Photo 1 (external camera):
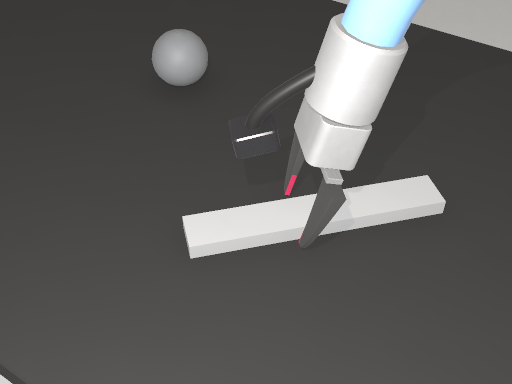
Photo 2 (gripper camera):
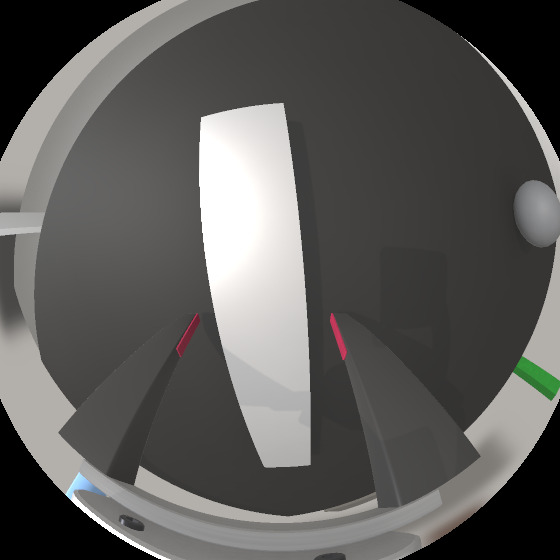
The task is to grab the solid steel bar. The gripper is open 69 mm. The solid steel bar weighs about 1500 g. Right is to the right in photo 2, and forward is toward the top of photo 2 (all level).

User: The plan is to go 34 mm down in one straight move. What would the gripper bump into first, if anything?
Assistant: The table
